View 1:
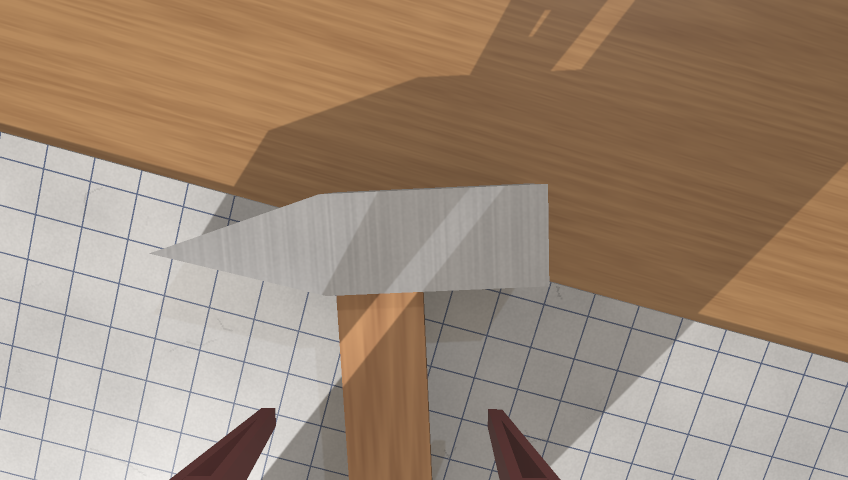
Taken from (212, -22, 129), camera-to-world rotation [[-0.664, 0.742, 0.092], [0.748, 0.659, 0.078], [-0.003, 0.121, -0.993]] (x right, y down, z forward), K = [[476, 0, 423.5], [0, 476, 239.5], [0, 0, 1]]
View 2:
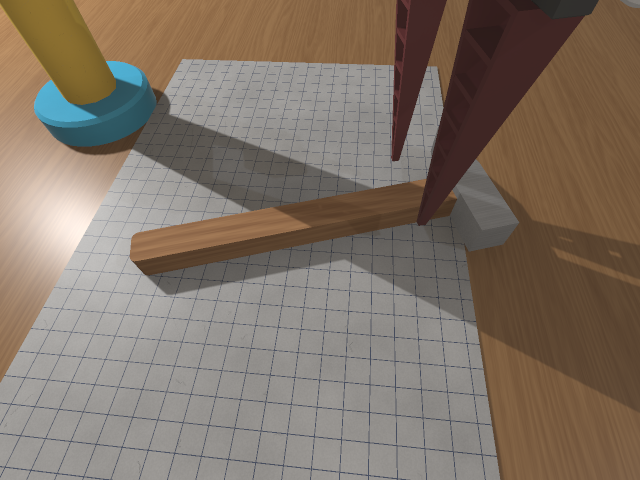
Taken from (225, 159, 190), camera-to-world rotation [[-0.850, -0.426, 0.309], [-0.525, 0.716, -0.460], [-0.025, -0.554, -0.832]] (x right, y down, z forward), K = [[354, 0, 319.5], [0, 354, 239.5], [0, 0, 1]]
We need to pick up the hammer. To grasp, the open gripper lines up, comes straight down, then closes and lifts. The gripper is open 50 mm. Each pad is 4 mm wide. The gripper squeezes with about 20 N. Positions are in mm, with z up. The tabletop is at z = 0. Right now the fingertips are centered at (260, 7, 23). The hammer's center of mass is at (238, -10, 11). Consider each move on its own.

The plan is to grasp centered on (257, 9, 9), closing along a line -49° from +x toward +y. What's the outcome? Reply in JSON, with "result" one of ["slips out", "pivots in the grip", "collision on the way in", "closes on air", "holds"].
{"result": "holds"}

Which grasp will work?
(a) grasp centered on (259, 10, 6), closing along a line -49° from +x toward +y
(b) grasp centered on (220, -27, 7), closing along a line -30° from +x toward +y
(a)

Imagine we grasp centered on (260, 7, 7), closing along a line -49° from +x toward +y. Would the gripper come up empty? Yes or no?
No
